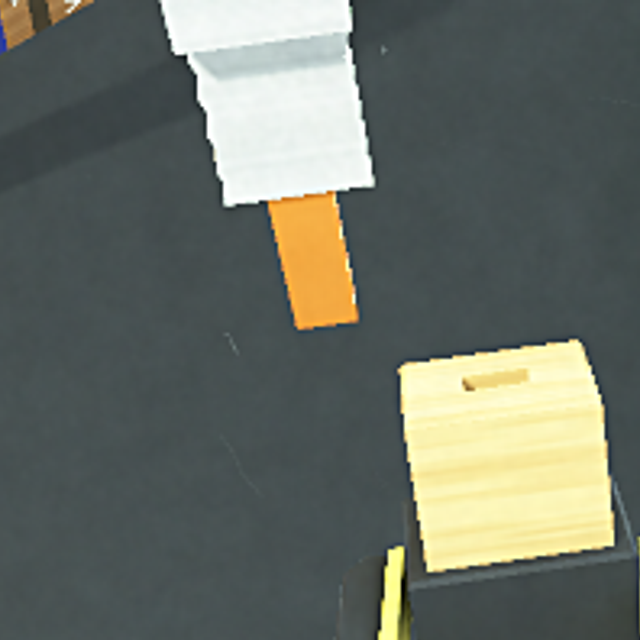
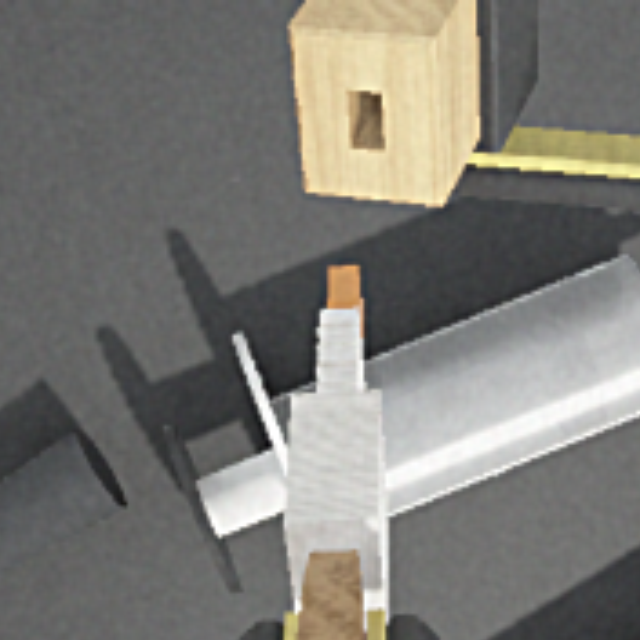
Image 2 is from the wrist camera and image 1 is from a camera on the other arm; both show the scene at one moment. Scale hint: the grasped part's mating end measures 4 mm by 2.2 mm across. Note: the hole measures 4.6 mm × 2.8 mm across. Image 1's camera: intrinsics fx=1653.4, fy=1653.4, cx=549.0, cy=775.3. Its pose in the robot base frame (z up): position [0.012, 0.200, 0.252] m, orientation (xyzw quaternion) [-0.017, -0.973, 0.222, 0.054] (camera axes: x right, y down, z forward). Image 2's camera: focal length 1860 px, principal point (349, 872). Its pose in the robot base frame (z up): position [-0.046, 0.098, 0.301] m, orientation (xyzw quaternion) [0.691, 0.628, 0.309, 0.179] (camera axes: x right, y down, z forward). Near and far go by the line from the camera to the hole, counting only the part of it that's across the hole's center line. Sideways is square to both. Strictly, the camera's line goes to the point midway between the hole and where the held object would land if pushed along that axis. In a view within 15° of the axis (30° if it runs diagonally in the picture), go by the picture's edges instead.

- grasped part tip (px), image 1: (327, 315)
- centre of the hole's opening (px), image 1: (496, 379)
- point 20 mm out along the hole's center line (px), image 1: (456, 69)
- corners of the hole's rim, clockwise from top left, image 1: (461, 376), (527, 367), (531, 382), (463, 391)
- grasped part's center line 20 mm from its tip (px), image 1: (264, 23)
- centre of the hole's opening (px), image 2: (365, 121)
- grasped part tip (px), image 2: (346, 288)
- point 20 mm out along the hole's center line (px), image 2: (276, 265)
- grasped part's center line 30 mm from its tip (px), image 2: (338, 540)
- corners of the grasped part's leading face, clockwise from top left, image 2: (329, 265), (358, 264), (362, 310), (333, 312)
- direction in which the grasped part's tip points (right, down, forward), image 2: [0.02, -0.76, 0.65]
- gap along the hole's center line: 6 mm
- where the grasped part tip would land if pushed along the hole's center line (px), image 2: (368, 248)
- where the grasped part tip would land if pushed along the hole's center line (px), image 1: (342, 398)
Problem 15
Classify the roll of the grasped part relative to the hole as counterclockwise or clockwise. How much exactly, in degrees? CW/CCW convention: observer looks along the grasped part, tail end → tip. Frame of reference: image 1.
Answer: 0 degrees
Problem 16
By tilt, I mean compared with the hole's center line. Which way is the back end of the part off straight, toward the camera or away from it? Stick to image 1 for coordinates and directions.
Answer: Toward the camera, by 17°.
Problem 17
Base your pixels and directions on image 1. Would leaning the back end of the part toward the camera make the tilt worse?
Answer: Yes
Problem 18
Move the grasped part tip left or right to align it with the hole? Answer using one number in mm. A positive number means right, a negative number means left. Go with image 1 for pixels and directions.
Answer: +11
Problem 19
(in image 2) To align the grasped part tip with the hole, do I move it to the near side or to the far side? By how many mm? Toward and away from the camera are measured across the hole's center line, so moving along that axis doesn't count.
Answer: near side, 9 mm
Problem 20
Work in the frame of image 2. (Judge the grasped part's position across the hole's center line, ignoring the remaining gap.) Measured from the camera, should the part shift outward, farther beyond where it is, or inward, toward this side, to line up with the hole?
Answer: Inward
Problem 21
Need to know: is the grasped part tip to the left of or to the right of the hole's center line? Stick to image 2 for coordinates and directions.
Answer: right
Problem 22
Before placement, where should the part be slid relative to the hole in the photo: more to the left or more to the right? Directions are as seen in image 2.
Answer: It should be slid more to the left.
